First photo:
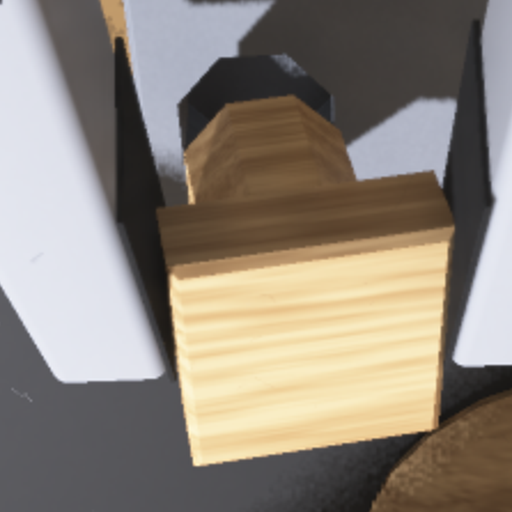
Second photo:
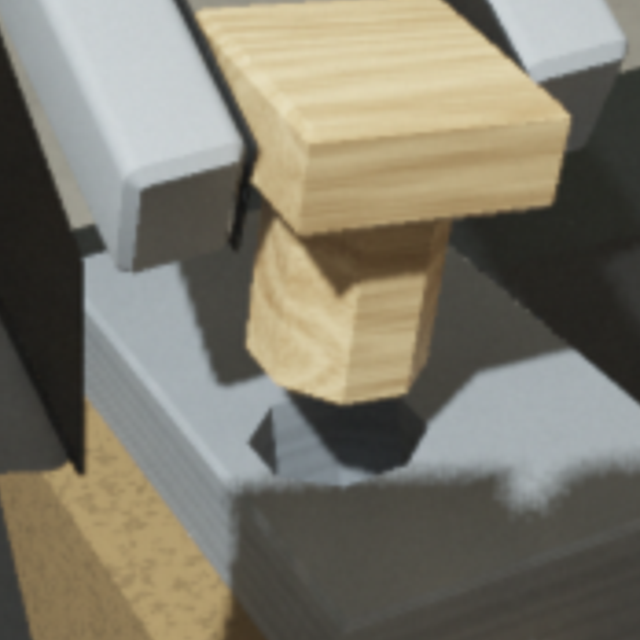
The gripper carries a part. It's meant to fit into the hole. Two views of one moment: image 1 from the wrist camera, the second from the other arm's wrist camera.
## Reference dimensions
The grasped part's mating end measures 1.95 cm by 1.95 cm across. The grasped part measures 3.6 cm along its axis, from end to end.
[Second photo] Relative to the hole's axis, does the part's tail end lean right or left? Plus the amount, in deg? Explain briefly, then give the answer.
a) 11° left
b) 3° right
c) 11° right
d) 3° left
Tip at (336, 358)
30 mm back along its center line: (371, 110)
If it were straight, that would be at (318, 106)
The difference has a component of 52.7 px right
At about 9.51 px/mm, that's 52.7 / 9.51 = 5.5 mm
Its tail end leans asin(5.5 / 30) = 11° that way, so its tip points left
Final answer: c
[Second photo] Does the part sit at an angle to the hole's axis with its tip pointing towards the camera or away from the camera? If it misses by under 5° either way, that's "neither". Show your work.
If it were straight, the part would be seen about 60° from end-on
It's seen about 59° from end-on
Its tail end leans 60 - 59 = 1° towards the camera, so its tip points away from the camera
Final answer: neither
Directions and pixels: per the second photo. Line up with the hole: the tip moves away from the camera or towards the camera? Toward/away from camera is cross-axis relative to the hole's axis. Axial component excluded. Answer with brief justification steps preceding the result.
The second photo: tip at (336, 358), hole at (337, 434)
The first photo: tip at (263, 166), hole at (257, 131)
Let g be the gap along the axis, d the offset away from the second photo's camera, and s the offset to the right in the second photo
s ≈ 0.5 mm
In the second photo it looks 8.7 mm out along the axis: 0.84 g + 0.54 d = 8.7
In the first photo it looks 4.1 mm out along the axis: 0.47 g - 0.83 d + 0.29 s = 4.1
Solving: g = 9.8 mm, d = 0.8 mm
Final answer: Towards
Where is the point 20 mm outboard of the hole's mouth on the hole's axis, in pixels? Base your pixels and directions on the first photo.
(256, 214)
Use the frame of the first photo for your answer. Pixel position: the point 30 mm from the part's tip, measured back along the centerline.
(306, 325)
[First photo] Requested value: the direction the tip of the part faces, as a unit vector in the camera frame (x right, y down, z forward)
[-0.17, -0.79, 0.59]
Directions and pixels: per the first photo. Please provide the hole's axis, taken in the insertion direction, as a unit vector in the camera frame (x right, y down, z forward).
[-0.01, -0.74, 0.67]
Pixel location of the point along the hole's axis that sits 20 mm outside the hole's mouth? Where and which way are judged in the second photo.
(326, 282)
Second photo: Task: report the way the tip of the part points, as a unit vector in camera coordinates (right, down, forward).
[-0.12, 0.72, 0.69]
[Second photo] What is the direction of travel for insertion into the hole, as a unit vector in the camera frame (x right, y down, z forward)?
[0.06, 0.73, 0.68]
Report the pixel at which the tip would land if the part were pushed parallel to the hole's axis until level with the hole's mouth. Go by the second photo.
(341, 430)
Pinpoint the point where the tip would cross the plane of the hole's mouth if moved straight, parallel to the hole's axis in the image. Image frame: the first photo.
(263, 126)
